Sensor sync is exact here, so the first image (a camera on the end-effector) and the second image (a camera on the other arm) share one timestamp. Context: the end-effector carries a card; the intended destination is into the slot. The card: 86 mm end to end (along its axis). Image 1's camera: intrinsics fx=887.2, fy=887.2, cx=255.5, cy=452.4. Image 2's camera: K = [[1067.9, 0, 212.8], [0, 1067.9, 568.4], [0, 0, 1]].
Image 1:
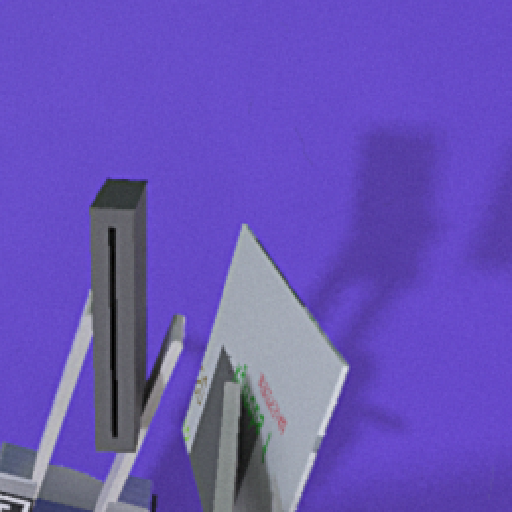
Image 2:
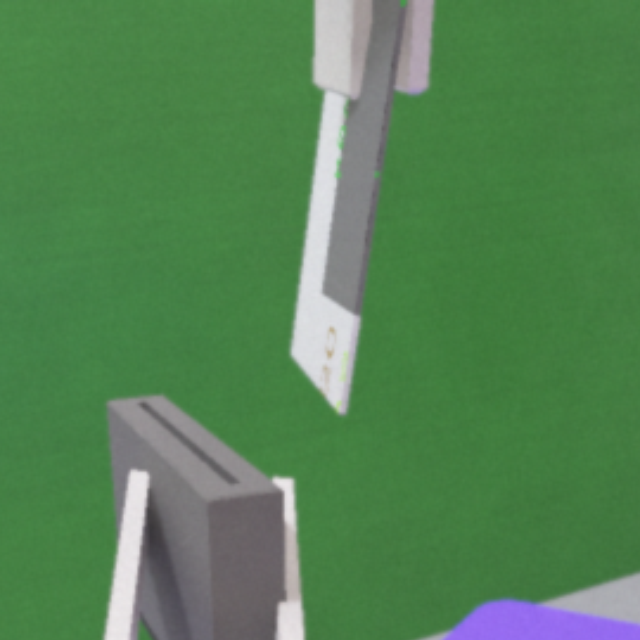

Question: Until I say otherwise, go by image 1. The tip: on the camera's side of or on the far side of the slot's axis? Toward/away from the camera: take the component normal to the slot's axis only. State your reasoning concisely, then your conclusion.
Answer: Image 1: tip at [213, 331], slot at [113, 338]
Image 2: tip at [314, 381], slot at [181, 437]
Let g be the gap along the axis, d the offset away from image 1's camera, and s the offset to the right in image 1
s ≈ 23.5 mm
In image 1 it looks -9.2 mm out along the axis: 0.35 g + 0.92 d - 0.14 s = -9.2
In image 2 it looks 8.1 mm out along the axis: 0.97 g - 0.25 d + 0.03 s = 8.1
Solving: g = 5.4 mm, d = -8.5 mm
Answer: camera's side

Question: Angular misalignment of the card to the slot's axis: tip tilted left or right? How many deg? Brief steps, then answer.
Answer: Tip at [213, 331]
50 mm back along its center line: [249, 422]
If it were straight, that would be at [210, 418]
The difference has a component of 38.9 px right
At about 5.18 px/mm, that's 38.9 / 5.18 = 7.5 mm
Its rear end leans asin(7.5 / 50) = 9° that way, so its tip points left
Answer: 9° left

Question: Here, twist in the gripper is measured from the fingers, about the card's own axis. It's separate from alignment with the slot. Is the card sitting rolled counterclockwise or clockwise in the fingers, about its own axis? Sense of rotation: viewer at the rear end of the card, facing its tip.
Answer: clockwise

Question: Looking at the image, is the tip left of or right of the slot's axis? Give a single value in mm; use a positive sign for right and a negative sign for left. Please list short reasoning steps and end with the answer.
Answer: Tip at [213, 331], slot at [113, 338]
Gap along the axis ≈ 5.6 mm
Pushed straight in, it lands at [213, 324]
Its miss has a component of 95.6 px right
Scale that way ≈ 4.07 px/mm
Offset = 95.6 / 4.07 = 23.5 mm
Answer: 23.5

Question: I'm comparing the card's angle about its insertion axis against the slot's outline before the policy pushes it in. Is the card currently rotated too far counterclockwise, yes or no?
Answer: No.

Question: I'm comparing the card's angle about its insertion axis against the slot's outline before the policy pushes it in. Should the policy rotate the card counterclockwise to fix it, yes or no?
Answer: Yes.
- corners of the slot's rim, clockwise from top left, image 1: [108, 230], [115, 230], [118, 435], [111, 435]
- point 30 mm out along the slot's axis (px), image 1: [98, 385]
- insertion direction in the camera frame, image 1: [-0.03, -0.45, 0.89]
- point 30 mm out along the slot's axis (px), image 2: [170, 238]
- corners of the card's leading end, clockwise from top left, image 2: [292, 356], [296, 357], [343, 413], [337, 412]
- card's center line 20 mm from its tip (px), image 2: [331, 256]
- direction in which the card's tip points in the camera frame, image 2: [-0.11, 0.94, 0.34]
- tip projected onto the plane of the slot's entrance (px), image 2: [314, 414]

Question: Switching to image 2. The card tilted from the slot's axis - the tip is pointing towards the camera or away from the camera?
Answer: towards

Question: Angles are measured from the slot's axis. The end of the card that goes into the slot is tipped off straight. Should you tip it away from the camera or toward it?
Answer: away
